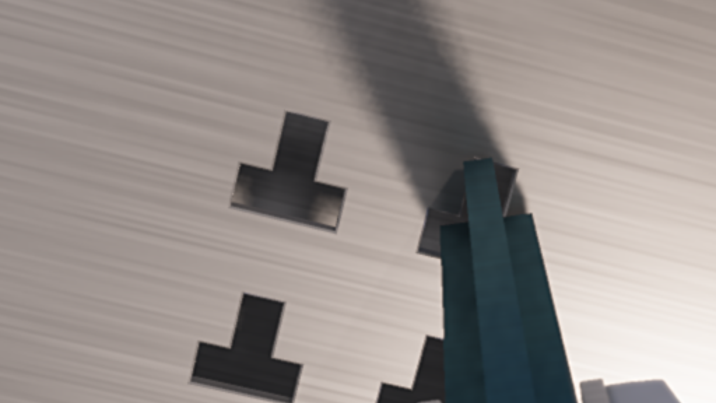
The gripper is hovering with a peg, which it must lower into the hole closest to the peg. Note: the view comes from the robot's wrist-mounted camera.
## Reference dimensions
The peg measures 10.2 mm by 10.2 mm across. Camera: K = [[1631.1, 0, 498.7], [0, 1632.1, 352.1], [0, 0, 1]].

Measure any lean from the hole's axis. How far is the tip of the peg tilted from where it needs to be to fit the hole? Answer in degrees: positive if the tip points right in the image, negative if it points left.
+2°

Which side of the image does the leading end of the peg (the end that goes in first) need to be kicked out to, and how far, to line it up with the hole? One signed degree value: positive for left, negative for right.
2°

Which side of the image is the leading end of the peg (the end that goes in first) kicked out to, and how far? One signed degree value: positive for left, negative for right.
-2°

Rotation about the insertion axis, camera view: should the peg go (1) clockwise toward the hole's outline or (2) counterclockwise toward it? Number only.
1

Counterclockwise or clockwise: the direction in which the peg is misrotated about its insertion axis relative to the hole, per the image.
counterclockwise

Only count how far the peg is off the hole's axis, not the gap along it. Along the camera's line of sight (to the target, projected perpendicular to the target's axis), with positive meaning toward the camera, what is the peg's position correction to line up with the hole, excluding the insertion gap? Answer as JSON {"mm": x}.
{"mm": -1.5}

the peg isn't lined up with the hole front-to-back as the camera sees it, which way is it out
forward, toward the camera
